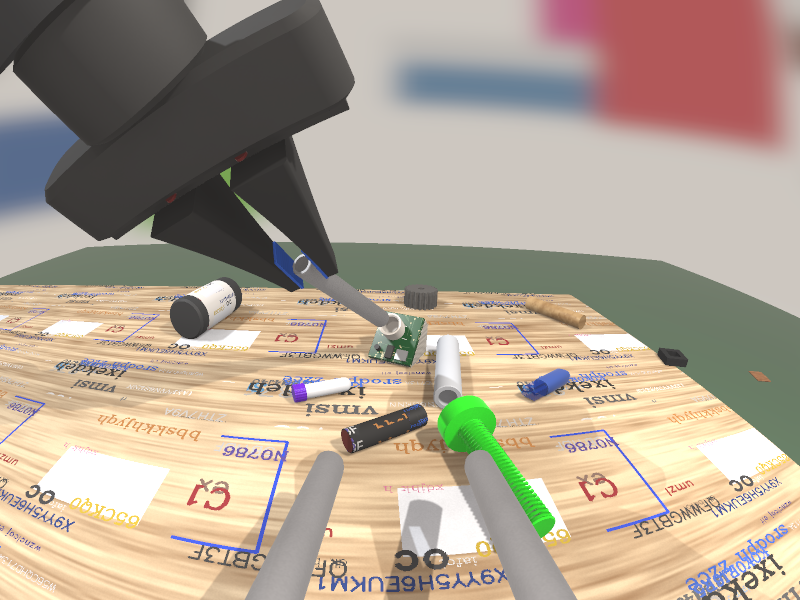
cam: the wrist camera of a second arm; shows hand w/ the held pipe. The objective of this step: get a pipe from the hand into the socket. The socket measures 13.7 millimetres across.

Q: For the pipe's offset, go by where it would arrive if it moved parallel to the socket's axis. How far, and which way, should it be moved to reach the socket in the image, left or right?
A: 4.5 mm right

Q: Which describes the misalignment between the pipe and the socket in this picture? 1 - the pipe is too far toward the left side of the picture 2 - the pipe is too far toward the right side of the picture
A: 1

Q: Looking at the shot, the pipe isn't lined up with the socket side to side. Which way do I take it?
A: Right

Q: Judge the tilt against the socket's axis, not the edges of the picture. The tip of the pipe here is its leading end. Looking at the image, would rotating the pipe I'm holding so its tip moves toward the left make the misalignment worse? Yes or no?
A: No

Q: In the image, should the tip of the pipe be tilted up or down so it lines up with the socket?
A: down

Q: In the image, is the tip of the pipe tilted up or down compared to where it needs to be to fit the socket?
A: up

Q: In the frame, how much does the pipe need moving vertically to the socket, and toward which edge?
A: 1.4 mm, toward the bottom edge

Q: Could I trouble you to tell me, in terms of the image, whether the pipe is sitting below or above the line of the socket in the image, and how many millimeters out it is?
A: Above, 1.4 mm
